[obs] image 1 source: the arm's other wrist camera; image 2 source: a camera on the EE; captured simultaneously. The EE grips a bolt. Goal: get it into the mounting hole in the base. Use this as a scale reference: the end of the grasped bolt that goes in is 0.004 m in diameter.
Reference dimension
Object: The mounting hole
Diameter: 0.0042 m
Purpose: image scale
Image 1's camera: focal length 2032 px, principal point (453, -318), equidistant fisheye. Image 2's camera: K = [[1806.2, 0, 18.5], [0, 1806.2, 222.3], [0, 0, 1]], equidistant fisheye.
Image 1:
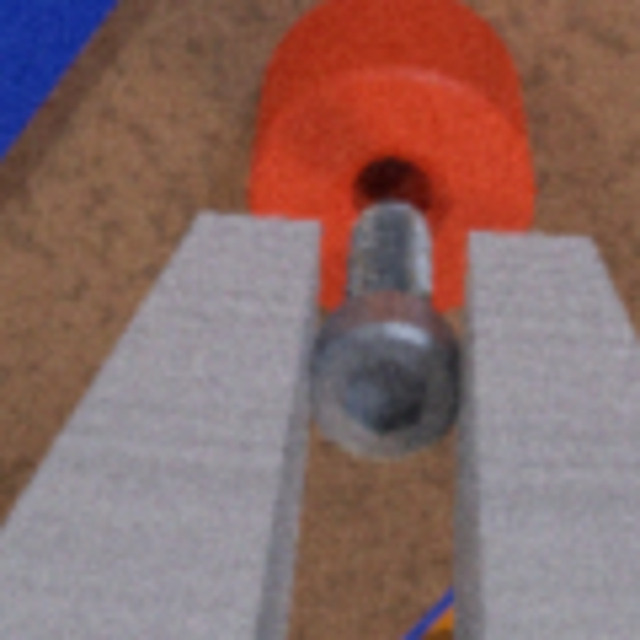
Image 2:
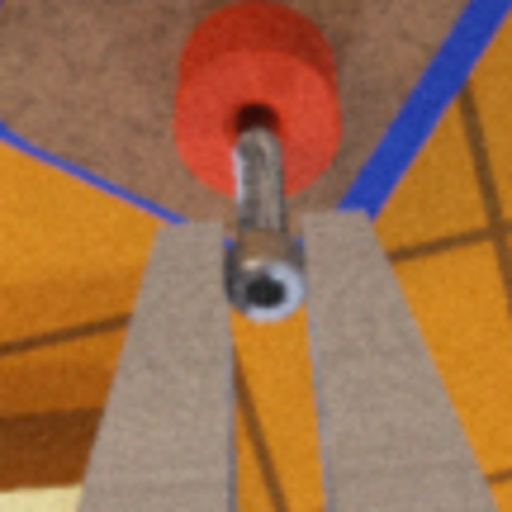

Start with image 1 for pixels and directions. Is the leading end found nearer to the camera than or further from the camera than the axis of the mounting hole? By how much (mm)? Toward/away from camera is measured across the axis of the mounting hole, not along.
0.0 mm
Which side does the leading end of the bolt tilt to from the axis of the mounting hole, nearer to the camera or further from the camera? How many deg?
Further, 9°
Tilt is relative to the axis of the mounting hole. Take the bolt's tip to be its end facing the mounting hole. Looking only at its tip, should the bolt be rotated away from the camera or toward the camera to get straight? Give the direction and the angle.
Toward the camera, 9°
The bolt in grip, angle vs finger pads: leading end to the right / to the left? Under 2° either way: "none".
none
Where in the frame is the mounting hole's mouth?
(391, 202)
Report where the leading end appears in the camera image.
(390, 239)
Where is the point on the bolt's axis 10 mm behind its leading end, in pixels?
(387, 314)
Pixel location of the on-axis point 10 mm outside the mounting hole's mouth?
(392, 302)
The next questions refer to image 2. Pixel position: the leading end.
(258, 148)
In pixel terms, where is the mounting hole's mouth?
(257, 128)
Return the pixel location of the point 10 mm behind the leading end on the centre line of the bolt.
(262, 220)
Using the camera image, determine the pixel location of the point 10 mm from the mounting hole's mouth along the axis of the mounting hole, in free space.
(257, 181)
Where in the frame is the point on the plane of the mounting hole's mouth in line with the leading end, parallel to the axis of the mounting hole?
(258, 128)
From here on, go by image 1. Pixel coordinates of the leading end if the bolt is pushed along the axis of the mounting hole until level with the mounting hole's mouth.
(390, 202)
